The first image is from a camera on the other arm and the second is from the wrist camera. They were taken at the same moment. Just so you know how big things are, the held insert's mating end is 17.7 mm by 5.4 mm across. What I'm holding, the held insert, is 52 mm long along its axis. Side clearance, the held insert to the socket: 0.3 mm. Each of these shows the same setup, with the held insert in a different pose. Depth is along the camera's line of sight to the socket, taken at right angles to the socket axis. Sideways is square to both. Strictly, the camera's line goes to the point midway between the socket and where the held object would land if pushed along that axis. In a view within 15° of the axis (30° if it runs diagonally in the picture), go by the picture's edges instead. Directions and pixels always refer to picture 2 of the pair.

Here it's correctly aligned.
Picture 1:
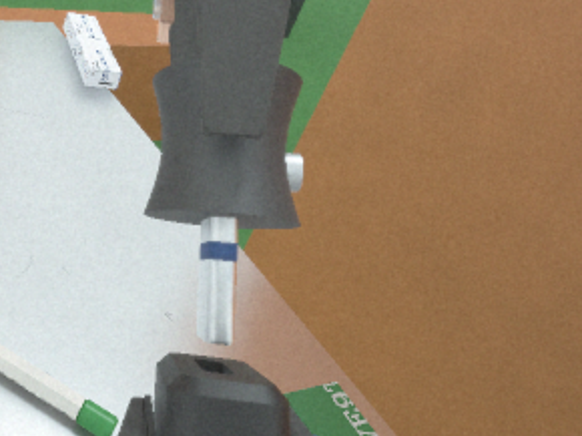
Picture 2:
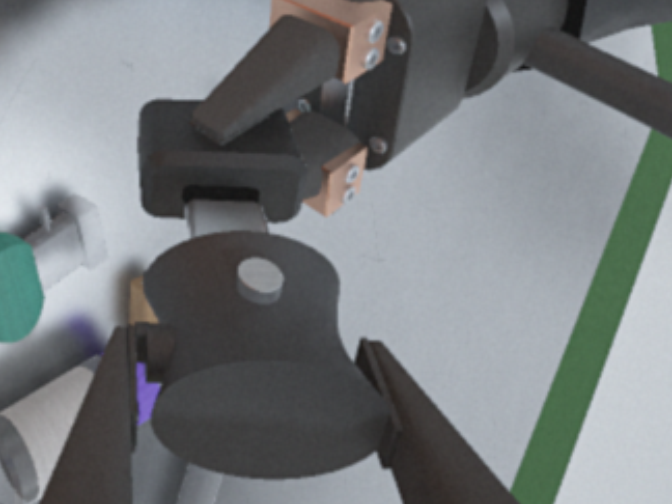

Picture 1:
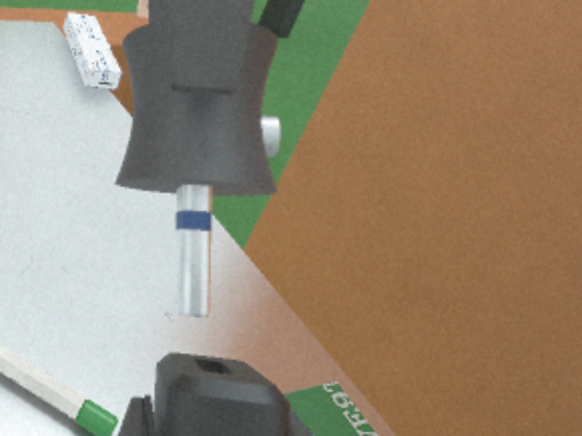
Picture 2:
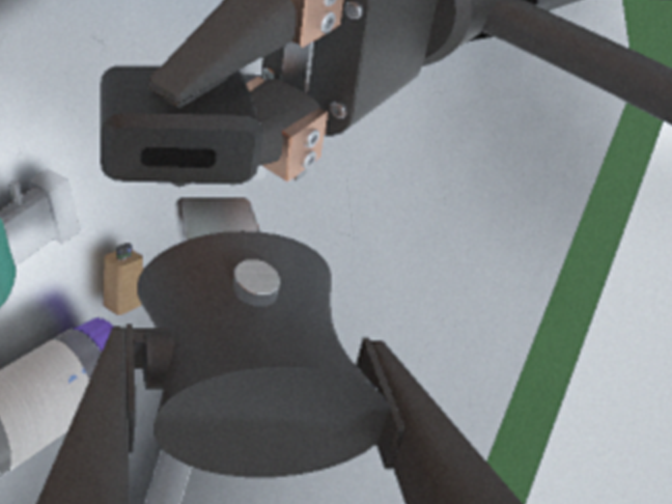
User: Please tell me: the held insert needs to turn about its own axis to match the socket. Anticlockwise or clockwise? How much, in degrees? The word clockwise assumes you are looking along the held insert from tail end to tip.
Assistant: 0.0°
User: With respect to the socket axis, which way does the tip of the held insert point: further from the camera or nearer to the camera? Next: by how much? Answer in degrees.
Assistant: 2.1° nearer
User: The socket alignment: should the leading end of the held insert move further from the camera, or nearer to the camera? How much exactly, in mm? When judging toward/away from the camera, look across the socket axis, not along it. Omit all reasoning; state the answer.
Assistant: 7.1 mm nearer
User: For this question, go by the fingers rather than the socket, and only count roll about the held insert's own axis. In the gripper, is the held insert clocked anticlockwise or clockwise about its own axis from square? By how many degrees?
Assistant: 0.1° clockwise
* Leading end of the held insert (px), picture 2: (211, 205)
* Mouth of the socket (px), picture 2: (178, 157)

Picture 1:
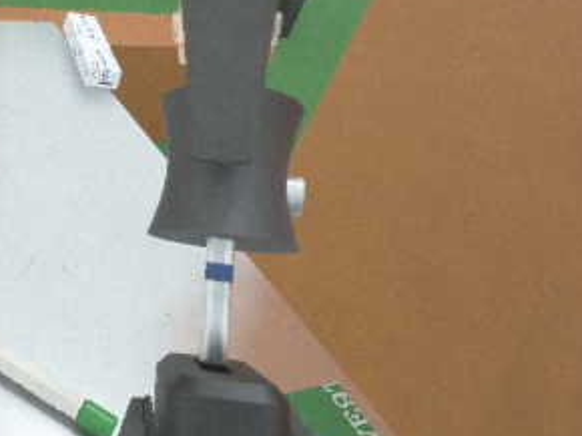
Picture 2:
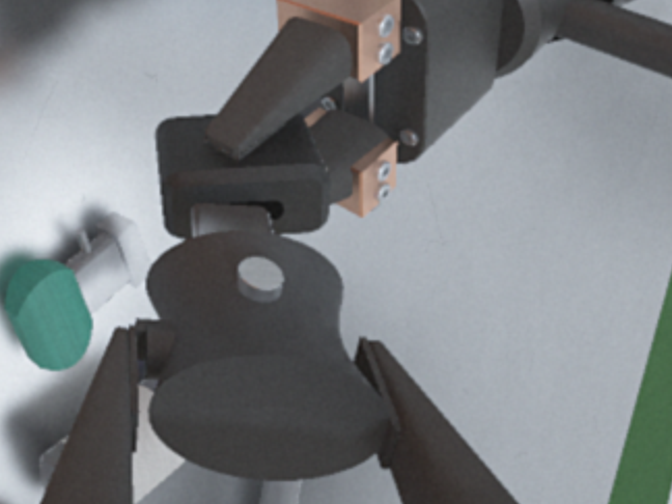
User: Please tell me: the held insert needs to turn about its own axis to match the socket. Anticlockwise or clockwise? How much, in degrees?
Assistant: 7.4° anticlockwise
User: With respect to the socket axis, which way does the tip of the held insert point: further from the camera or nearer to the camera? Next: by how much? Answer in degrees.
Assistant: 2.1° further
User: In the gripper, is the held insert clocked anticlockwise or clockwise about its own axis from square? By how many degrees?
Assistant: 0.0°
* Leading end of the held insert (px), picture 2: (228, 213)
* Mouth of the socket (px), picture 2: (243, 211)

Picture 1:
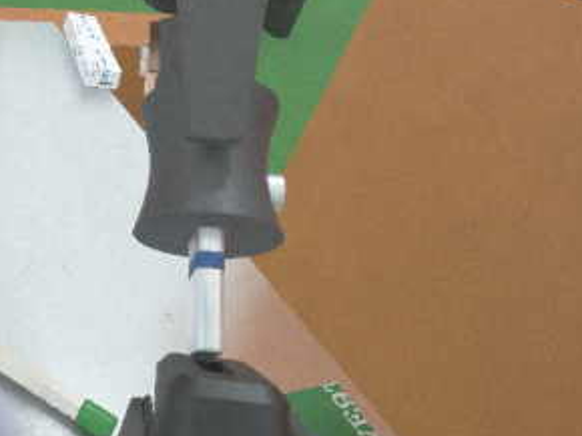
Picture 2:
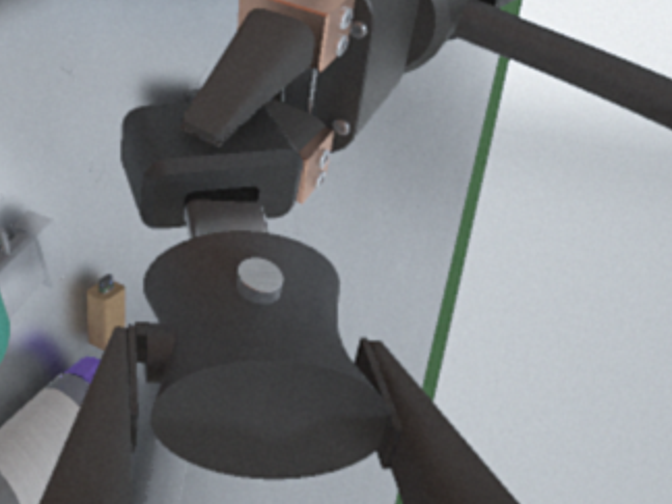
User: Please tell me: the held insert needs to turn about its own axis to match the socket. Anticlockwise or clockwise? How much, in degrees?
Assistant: 0.0°
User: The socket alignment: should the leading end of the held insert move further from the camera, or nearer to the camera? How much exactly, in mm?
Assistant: 1.6 mm nearer
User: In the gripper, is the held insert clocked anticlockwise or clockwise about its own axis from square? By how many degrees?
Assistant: 0.0°
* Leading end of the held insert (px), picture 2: (223, 209)
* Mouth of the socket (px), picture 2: (221, 198)
